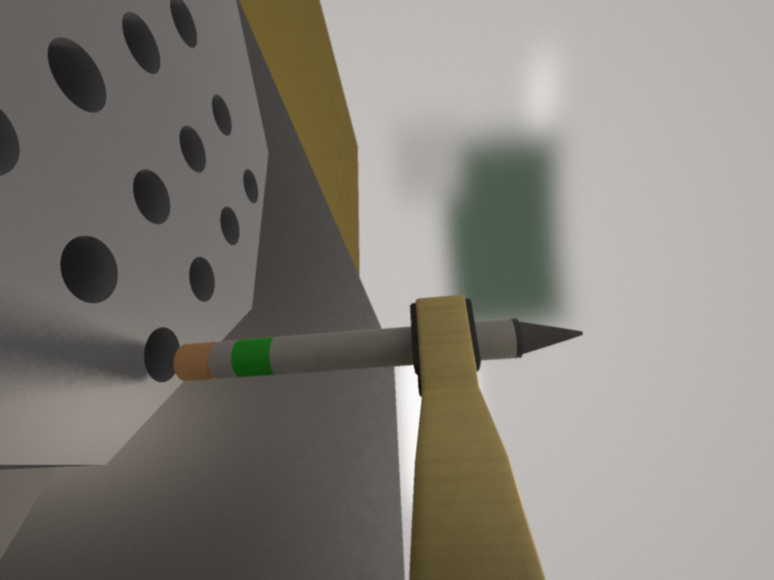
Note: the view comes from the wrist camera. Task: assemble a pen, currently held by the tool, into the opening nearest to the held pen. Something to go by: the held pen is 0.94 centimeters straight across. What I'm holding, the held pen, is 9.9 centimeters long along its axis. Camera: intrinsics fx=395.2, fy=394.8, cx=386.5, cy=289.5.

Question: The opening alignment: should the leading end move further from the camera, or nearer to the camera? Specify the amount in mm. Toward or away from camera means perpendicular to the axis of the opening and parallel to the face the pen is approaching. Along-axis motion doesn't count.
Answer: Further, 1.3 mm
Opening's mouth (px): (163, 354)
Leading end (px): (182, 362)
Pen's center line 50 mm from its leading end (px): (374, 348)
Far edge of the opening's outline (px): (180, 353)
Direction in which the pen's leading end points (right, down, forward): [-0.99, 0.09, 0.10]
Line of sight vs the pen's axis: 57 degrees
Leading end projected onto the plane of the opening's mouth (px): (160, 364)
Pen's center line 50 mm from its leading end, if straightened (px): (374, 348)
